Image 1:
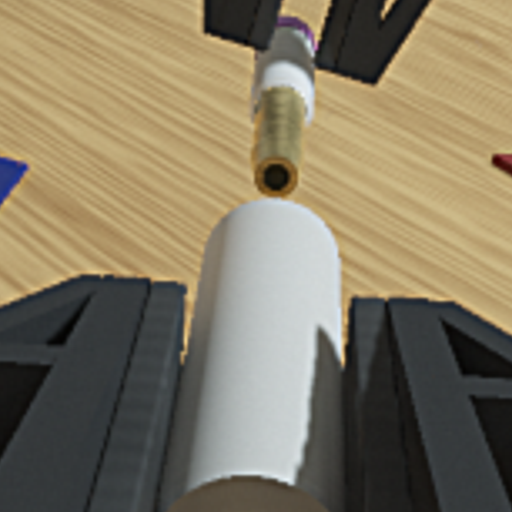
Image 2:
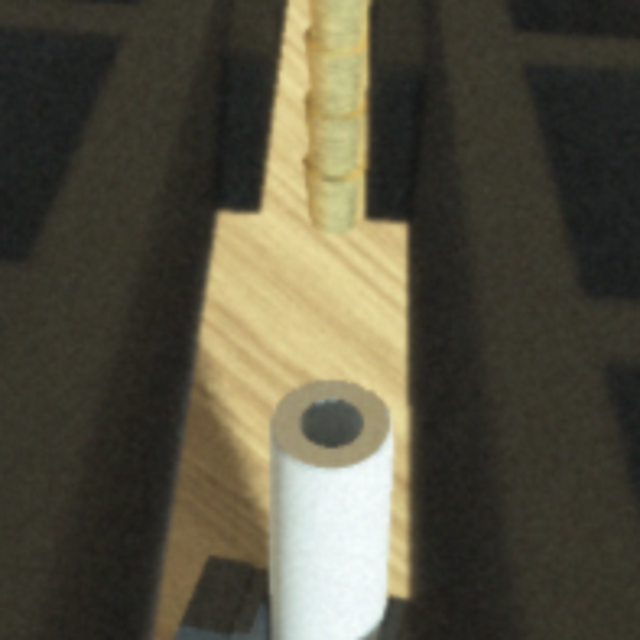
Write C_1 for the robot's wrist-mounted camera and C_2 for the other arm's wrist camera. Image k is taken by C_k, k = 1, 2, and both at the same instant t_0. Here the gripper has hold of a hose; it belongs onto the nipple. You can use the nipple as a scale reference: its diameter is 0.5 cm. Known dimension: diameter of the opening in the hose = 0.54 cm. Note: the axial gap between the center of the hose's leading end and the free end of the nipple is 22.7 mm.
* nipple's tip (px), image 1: (276, 177)
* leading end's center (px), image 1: (271, 263)
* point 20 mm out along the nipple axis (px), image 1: (270, 250)
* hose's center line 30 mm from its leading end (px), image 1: (258, 424)
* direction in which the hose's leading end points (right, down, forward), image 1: [0.00, -0.38, 0.93]
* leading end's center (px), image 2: (331, 422)
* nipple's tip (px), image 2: (334, 217)
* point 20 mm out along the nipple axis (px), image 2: (331, 400)
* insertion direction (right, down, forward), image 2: [0.05, -0.85, -0.52]
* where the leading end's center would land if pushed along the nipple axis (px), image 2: (336, 216)
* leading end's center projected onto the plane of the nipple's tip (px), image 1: (277, 178)
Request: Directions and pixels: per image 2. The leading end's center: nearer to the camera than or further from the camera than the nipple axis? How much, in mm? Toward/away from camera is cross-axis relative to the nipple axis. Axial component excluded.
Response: 0 mm
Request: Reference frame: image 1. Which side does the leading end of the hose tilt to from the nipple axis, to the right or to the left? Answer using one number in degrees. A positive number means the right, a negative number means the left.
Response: 0
